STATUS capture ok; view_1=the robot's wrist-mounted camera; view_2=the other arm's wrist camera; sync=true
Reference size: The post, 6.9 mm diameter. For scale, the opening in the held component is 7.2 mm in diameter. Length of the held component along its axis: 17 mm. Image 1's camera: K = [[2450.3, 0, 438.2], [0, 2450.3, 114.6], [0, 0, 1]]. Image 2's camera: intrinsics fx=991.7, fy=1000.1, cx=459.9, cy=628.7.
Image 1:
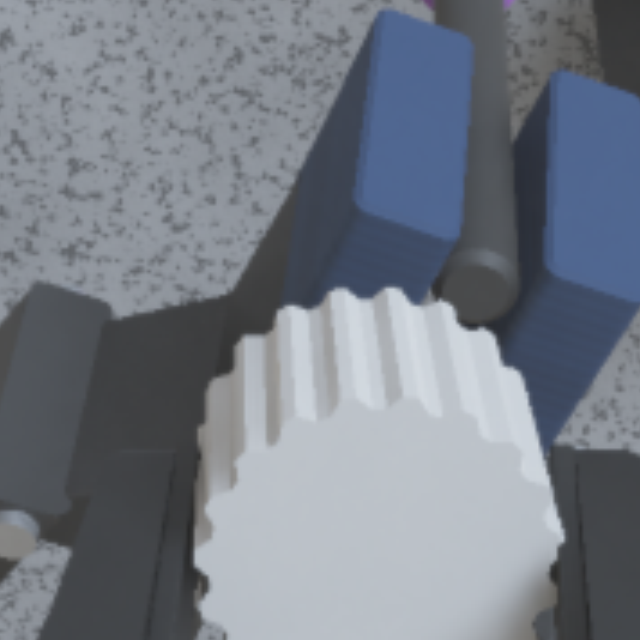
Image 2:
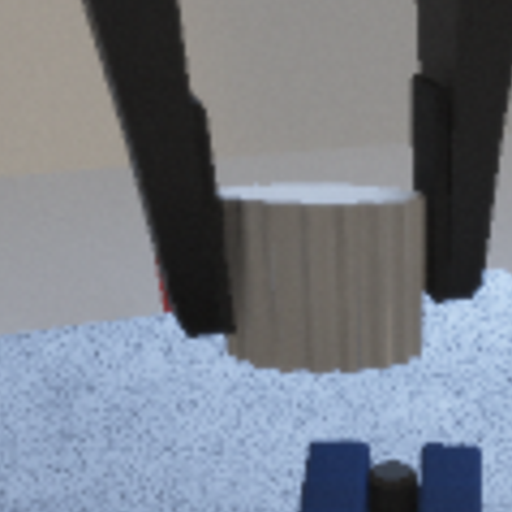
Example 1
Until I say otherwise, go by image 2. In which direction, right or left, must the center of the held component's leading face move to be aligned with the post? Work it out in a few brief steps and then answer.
Leading end at (326, 349), post at (391, 469)
Gap along the axis ≈ 18.4 mm
Pushed straight on, it lands at (336, 482)
Its miss has a component of 56.1 px left
Scale that way ≈ 7.46 px/mm
Offset = 56.1 / 7.46 = 7.5 mm
So: right

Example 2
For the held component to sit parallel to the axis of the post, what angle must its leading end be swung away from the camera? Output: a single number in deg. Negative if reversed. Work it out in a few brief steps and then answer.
If it were straight, the held component would be seen about 66° from end-on
It's seen about 77° from end-on
Its tail end leans 77 - 66 = 11° away from the camera, so its leading end points toward the camera
So: 11

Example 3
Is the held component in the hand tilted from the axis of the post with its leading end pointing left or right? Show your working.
Leading end at (326, 349)
10 mm back along its center line: (322, 262)
If it were straight, that would be at (320, 266)
The difference has a component of 2.5 px right
At about 8.7 px/mm, that's 2.5 / 8.7 = 0.3 mm
Its tail end leans asin(0.3 / 10) = 2° that way, so its leading end points left
So: left

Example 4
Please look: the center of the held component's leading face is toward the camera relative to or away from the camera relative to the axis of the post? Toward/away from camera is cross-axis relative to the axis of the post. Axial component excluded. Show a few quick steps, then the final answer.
Image 2: leading end at (326, 349), post at (391, 469)
Image 1: leading end at (366, 442), post at (475, 292)
Let g be the gap along the axis, d the offset away from image 2's camera, and s the offset to the right in image 2
s ≈ -7.5 mm
In image 2 it looks 14.4 mm out along the axis: 0.86 g + 0.51 d + 0.02 s = 14.4
In image 1 it looks 10.3 mm out along the axis: 0.55 g - 0.8 d + 0.25 s = 10.3
Solving: g = 18.4 mm, d = -2.5 mm
So: toward
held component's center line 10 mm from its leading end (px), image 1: (374, 509)
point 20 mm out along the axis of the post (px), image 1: (479, 450)
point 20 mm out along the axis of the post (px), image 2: (387, 326)
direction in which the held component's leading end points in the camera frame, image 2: [-0.02, 0.88, 0.47]
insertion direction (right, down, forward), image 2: [-0.01, 0.77, 0.64]
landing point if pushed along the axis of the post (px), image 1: (372, 297)

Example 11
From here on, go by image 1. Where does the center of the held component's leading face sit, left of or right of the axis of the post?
left

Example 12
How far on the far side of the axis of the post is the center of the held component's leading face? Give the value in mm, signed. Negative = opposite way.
0.5

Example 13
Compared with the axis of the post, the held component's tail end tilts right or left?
right

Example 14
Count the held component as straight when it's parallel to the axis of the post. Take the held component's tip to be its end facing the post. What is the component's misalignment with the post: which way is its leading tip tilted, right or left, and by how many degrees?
Left, 5 degrees
